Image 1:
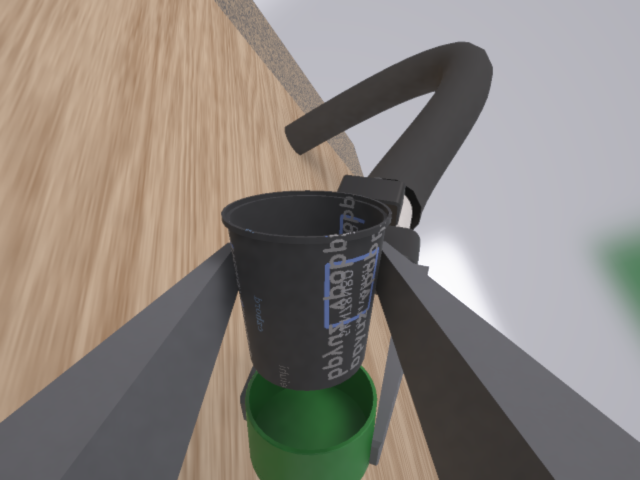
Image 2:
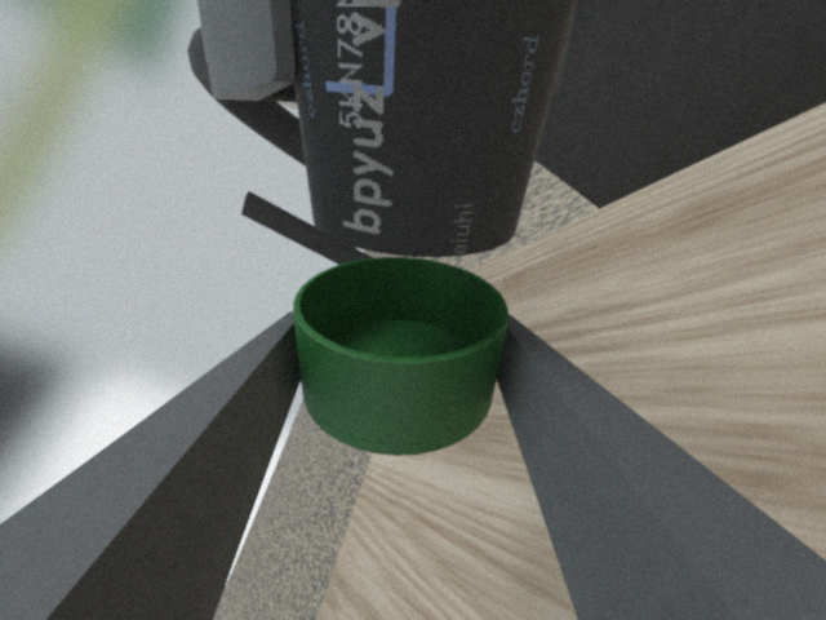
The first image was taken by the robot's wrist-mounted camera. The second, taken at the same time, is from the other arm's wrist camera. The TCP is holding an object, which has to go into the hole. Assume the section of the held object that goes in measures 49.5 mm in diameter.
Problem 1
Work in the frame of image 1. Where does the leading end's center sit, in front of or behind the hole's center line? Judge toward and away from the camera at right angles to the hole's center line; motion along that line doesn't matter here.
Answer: Behind

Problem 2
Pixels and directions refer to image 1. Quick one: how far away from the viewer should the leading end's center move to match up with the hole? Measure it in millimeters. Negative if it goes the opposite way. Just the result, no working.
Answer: -2.2

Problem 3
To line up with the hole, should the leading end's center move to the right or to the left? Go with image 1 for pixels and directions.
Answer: Right

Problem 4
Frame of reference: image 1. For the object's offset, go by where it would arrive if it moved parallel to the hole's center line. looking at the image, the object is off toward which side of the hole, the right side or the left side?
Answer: the left side
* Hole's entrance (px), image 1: (311, 389)
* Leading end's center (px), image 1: (308, 345)
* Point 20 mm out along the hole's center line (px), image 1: (311, 354)
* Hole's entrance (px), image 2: (402, 297)
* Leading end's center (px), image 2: (414, 218)
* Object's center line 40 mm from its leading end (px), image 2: (426, 22)
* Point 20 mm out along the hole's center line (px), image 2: (405, 228)
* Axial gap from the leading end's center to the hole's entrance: 23.4 mm
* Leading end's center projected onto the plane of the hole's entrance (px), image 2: (410, 300)
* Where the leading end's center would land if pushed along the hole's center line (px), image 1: (307, 386)
